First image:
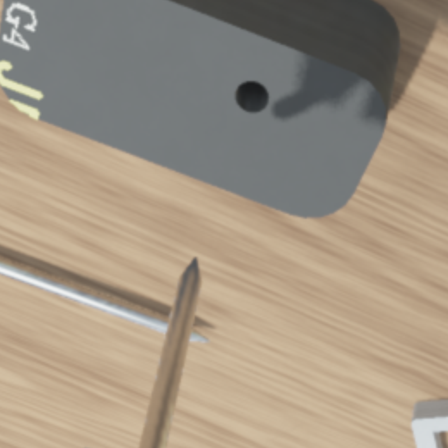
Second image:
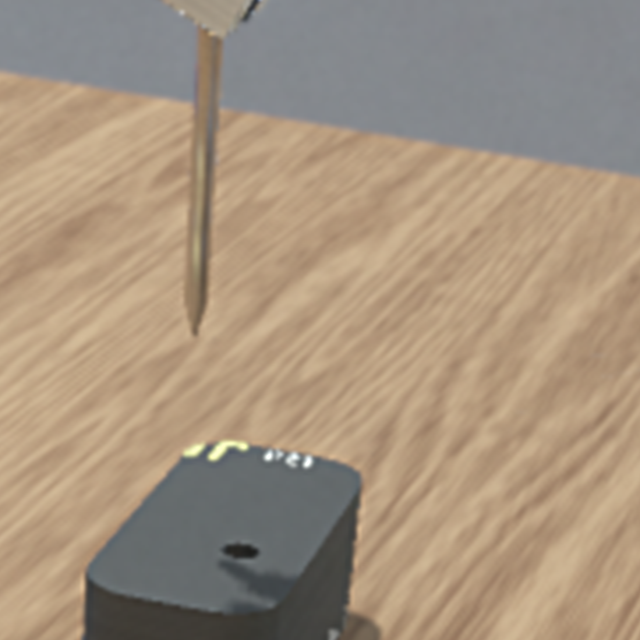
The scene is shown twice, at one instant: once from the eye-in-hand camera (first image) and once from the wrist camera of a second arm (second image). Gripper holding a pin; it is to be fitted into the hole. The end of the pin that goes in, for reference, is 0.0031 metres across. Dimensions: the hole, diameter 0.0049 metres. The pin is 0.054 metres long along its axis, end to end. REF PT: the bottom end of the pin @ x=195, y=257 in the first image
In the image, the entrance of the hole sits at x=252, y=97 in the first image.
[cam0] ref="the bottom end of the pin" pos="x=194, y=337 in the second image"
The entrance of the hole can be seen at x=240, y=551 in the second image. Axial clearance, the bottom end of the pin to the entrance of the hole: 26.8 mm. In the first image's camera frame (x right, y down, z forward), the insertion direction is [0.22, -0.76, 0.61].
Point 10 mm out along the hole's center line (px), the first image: x=238, y=136
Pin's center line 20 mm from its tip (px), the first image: x=171, y=366
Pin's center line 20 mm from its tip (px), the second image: x=202, y=178
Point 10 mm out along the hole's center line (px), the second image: x=247, y=477
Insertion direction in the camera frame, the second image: [-0.07, 0.87, 0.49]
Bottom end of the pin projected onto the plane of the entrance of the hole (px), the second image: x=179, y=539
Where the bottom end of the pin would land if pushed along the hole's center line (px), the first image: x=233, y=144
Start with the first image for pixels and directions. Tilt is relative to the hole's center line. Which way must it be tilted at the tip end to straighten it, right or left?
right
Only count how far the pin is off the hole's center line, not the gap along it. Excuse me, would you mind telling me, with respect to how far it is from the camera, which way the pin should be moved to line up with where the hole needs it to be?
Nearer the camera
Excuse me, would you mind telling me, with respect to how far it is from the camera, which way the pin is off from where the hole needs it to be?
Too far from the camera
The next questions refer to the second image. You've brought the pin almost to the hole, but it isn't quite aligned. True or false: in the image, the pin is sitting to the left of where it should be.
True
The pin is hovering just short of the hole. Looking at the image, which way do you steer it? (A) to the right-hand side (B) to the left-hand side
A
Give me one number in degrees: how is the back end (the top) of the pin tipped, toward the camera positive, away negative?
+4°
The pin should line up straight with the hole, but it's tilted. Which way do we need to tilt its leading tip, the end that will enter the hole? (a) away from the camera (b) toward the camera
b
